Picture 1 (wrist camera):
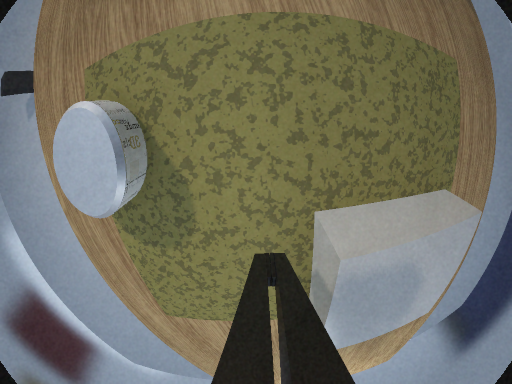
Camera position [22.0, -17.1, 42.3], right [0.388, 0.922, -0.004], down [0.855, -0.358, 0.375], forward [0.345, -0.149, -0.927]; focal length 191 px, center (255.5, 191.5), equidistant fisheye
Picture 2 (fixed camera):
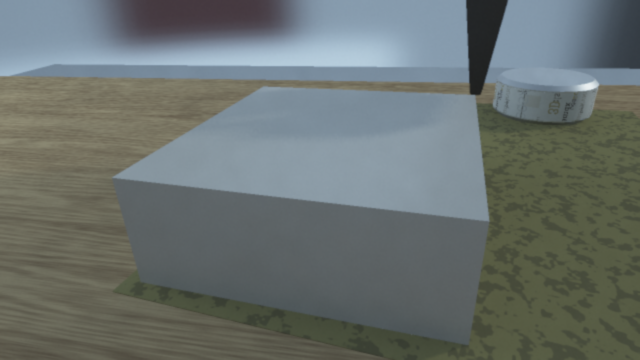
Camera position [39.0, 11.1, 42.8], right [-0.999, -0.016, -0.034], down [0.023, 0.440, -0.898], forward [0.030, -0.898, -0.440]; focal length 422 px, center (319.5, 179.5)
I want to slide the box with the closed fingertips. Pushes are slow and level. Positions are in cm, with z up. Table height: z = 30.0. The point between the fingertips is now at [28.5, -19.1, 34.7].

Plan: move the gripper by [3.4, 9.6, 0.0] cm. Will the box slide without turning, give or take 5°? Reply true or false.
false

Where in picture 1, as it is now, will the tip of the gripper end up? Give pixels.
[417, 234]

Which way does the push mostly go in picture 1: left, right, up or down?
right

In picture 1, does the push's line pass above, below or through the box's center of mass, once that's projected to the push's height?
Above it
